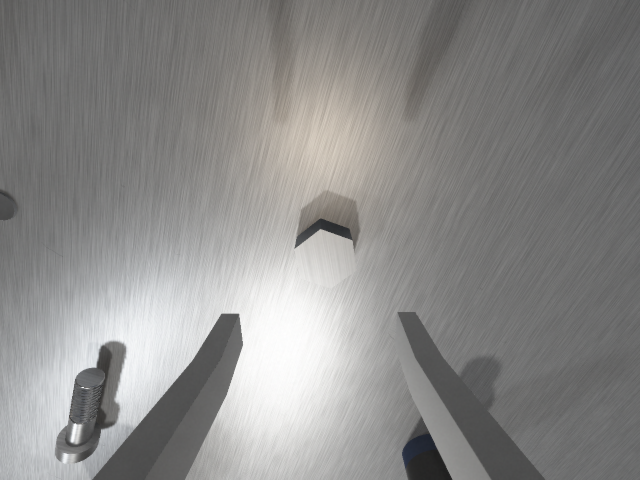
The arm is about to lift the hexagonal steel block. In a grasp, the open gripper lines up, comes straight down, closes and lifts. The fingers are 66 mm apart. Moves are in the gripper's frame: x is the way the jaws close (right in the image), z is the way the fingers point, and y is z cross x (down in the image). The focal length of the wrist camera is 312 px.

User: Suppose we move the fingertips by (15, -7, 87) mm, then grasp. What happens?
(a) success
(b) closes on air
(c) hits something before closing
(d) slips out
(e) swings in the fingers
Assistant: a

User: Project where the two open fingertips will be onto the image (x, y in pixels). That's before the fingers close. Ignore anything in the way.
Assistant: (292, 239) and (390, 238)
